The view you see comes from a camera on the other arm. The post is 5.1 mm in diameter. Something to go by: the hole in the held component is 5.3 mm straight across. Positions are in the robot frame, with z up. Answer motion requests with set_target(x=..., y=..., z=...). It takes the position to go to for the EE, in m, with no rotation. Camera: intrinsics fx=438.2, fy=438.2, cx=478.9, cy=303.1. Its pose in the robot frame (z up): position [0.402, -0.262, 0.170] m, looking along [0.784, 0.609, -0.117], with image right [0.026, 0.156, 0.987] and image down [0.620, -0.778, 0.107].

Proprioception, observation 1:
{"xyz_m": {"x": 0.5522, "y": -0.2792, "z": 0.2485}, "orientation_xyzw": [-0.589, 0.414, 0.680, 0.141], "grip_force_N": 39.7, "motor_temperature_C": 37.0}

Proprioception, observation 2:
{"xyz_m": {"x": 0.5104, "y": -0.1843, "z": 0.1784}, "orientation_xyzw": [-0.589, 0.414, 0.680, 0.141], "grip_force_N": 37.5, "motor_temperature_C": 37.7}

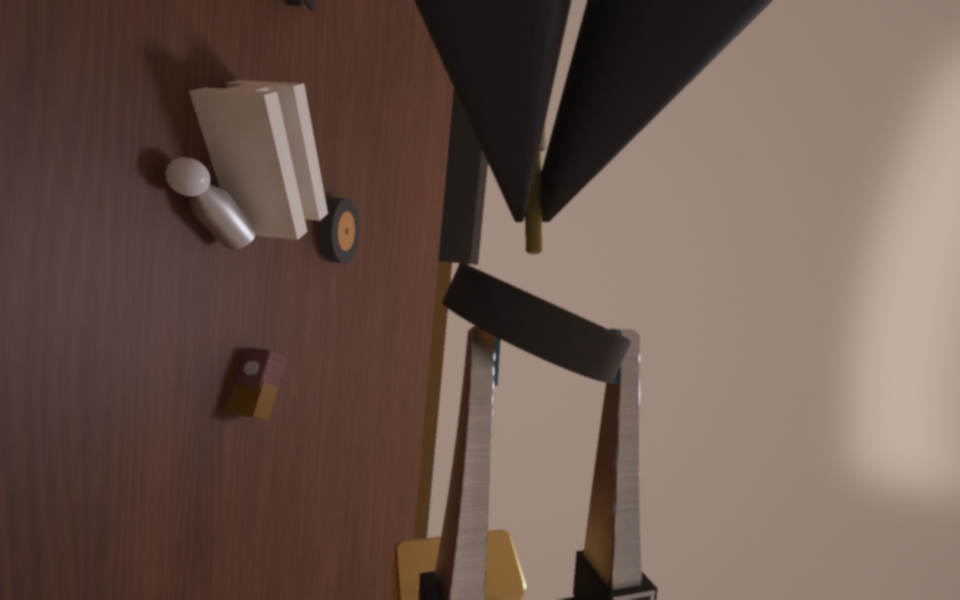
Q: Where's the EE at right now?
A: {"x": 0.5104, "y": -0.1843, "z": 0.1784}
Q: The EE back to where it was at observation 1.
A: set_target(x=0.5522, y=-0.2792, z=0.2485)
